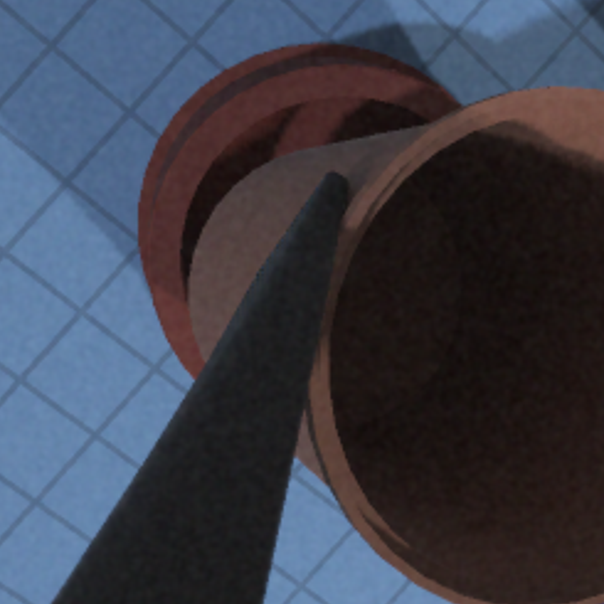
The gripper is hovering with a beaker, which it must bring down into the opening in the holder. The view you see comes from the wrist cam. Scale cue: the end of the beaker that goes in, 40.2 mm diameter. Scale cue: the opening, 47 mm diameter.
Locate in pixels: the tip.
(333, 292)
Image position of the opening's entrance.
(348, 261)
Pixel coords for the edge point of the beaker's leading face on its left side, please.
(188, 304)
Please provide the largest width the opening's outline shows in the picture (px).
327 px
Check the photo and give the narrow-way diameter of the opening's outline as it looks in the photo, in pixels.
318 px
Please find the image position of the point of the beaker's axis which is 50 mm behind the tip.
(487, 335)
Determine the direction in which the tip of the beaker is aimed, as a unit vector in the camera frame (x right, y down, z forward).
[-0.48, -0.13, 0.87]
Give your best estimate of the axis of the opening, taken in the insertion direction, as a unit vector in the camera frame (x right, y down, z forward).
[-0.27, -0.24, 0.93]
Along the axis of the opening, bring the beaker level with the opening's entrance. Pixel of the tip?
(328, 282)
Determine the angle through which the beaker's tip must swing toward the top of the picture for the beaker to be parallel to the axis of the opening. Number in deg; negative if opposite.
5
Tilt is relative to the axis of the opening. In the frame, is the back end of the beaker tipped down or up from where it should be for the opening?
up
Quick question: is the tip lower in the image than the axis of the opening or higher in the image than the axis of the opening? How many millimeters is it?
lower, 2.9 mm
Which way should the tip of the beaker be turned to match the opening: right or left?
Right
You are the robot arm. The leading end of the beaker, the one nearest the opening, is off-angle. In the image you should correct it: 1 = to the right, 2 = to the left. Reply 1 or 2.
1
